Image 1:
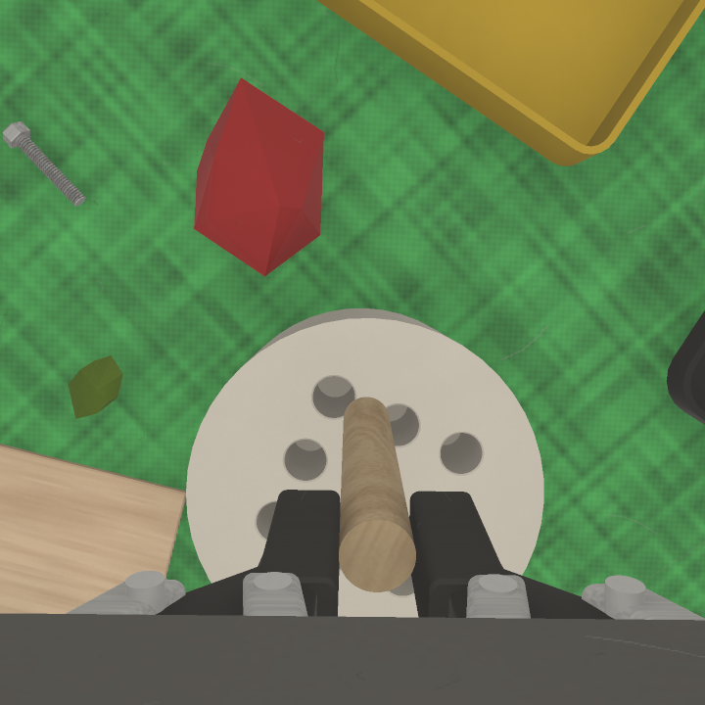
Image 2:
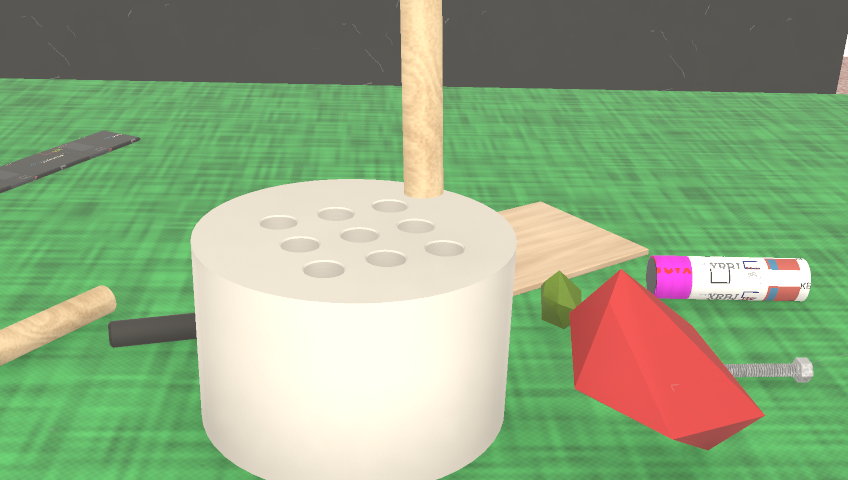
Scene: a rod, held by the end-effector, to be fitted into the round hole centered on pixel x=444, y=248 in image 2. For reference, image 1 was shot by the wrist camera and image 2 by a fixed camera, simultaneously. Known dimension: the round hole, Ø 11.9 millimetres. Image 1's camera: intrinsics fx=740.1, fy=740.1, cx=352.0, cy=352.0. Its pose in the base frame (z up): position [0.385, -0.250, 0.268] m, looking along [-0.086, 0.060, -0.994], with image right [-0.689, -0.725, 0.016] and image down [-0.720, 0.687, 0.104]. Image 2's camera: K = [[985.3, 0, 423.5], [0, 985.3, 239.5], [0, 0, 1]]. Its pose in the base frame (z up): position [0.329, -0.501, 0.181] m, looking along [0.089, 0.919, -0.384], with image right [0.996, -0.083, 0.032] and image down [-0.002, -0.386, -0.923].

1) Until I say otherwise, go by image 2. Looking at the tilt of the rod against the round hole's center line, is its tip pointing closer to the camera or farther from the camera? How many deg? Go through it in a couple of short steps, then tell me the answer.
Tip at [423, 192]
50 mm back along its center line: [421, 20]
If it were straight, that would be at [429, 21]
The difference has a component of 1.7 px farther from the camera
At about 0.65 px/mm, that's 1.7 / 0.65 = 2.6 mm
Its rear end leans asin(2.6 / 50) = 3° that way, so its tip points closer to the camera
=> closer, 3 degrees
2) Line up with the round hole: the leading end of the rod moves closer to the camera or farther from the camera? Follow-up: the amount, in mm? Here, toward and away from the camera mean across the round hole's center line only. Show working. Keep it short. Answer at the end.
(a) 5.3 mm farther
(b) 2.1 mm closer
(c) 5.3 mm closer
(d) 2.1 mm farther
Tip at [423, 192], round hole at [444, 248]
Gap along the axis ≈ 19.7 mm
Pushed straight in, it lands at [421, 254]
Its miss has a component of 6.8 px closer to the camera
Scale that way ≈ 1.29 px/mm
Offset = 6.8 / 1.29 = 5.3 mm
=> a
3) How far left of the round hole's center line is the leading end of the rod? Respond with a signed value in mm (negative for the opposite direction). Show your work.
Tip at [423, 192], round hole at [444, 248]
Gap along the axis ≈ 19.7 mm
Pushed straight in, it lands at [421, 254]
Its miss has a component of 22.9 px left
Scale that way ≈ 3.28 px/mm
Offset = 22.9 / 3.28 = 7.0 mm
=> 7.0
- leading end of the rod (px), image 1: [366, 419]
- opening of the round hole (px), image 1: [333, 397]
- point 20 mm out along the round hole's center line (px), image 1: [333, 410]
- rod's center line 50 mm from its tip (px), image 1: [371, 488]
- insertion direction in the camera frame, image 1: [-0.02, -0.10, 0.99]
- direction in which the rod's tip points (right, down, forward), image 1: [0.00, -0.17, 0.99]
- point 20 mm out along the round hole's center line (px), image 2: [447, 186]
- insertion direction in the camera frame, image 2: [-0.03, 0.92, 0.38]
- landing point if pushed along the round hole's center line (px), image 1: [363, 405]
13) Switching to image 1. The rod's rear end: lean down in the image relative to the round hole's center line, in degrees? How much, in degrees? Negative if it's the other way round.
4
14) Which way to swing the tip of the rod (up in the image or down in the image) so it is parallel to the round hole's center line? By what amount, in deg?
down, 4 degrees
